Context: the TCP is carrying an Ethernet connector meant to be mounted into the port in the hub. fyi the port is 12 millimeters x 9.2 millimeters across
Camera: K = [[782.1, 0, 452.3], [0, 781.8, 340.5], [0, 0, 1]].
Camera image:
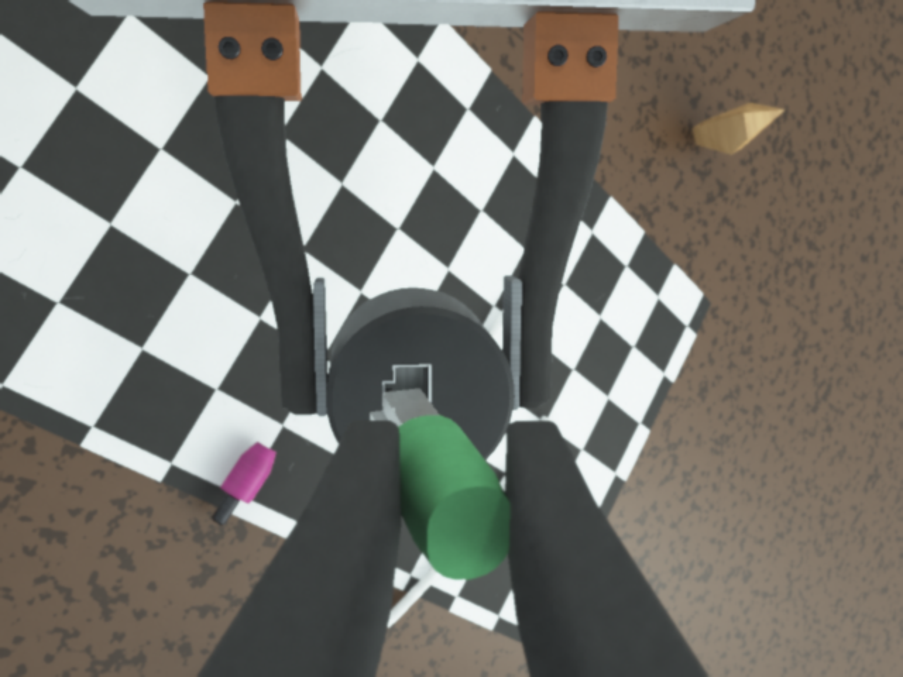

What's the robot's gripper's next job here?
Tilt the Ethernet connector's tail end 9° left and 7° closer to the camera, pivoting on its tip. Move the Ethernet connector 3.0 mm right and 3.7 mm farther from the camera. Then push it straight in.

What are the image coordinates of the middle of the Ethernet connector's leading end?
(401, 421)

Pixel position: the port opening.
(412, 394)

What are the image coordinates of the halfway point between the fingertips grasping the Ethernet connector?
(452, 477)

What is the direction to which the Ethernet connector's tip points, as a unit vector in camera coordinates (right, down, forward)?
[-0.30, -0.30, 0.91]

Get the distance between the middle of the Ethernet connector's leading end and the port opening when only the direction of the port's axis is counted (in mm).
25.9

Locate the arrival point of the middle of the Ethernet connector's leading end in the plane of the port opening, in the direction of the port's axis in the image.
(394, 381)

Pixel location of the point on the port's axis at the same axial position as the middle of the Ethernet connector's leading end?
(422, 437)
